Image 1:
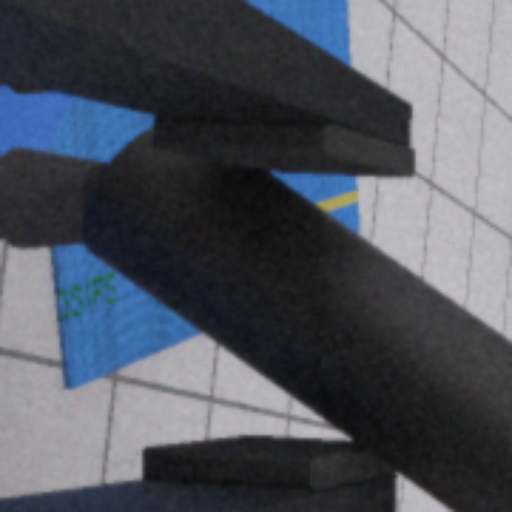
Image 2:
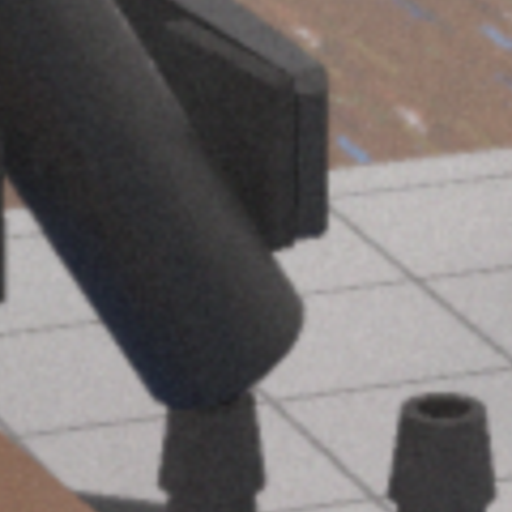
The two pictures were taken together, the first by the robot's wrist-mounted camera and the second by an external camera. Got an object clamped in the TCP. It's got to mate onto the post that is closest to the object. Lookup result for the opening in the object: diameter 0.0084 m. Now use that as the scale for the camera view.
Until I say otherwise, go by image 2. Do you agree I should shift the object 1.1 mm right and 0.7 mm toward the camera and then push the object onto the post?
No. That move goes the wrong way. Tilt the object's tail end 28° right and 15° away from the camera, pivoting on its leading end. Move the object 1.1 mm left and 0.7 mm toward the camera. Then slide it straight on.

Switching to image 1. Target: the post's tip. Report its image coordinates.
[103, 202]

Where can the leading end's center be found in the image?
[145, 187]

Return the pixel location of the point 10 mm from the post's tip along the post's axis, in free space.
[226, 207]

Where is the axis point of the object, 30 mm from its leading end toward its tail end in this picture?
[452, 404]

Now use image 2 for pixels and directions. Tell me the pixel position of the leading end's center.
[227, 349]

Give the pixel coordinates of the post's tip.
[211, 396]

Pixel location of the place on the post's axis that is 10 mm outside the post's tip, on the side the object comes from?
[211, 266]

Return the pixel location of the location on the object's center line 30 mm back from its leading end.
[25, 38]

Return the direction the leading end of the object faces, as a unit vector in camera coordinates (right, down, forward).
[0.43, 0.69, 0.58]

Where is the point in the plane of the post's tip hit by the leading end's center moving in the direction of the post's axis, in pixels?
[227, 392]

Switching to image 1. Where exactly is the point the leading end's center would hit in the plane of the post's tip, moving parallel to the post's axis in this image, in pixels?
[104, 185]

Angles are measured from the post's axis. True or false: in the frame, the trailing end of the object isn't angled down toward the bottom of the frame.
False

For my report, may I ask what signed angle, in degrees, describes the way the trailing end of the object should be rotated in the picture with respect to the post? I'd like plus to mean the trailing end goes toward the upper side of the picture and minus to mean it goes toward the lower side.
+31°

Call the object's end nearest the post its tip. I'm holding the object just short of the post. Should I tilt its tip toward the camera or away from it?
Toward the camera.
